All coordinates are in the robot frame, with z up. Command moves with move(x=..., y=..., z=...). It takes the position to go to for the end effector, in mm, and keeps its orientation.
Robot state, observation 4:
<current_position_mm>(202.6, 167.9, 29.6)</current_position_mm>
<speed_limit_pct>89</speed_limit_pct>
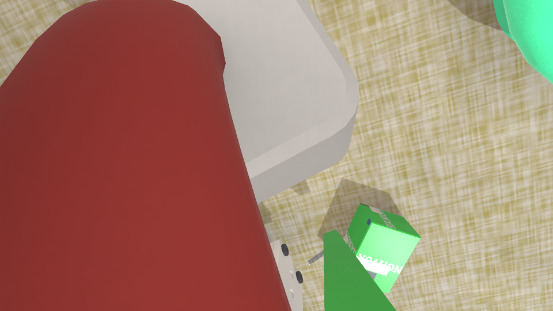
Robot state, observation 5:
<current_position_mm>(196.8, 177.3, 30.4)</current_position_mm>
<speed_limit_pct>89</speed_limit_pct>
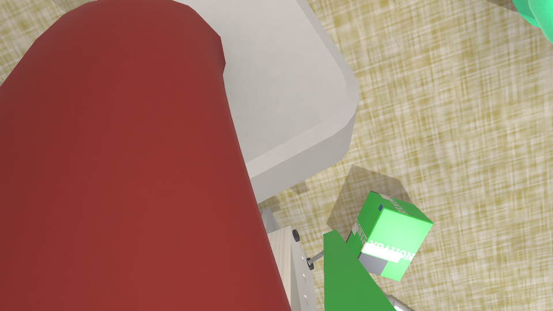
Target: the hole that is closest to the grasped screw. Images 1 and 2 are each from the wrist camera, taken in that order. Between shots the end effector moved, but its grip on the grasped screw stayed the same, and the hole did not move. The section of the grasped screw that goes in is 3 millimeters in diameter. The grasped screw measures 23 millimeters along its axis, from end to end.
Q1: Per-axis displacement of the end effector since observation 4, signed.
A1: (-5.8, 9.4, 0.8)

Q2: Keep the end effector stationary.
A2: move(x=196.8, y=177.3, z=30.4)

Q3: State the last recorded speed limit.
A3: 89%
